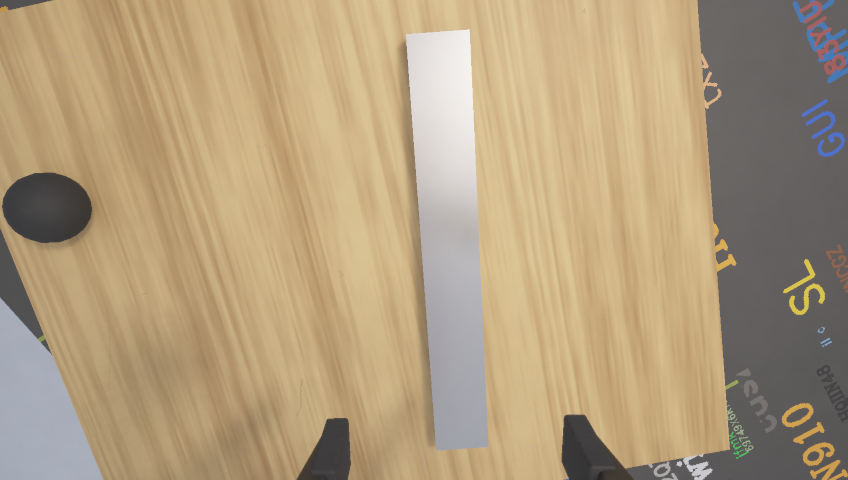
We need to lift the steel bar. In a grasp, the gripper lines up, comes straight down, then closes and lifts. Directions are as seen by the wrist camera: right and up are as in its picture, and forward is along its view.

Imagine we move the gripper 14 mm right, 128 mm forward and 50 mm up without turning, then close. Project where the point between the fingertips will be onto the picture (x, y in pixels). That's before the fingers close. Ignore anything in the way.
(465, 260)

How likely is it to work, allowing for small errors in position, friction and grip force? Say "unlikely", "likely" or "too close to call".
likely

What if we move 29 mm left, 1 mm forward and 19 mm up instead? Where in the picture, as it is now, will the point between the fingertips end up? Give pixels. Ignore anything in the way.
(364, 379)

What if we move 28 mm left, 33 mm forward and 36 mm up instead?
(375, 308)
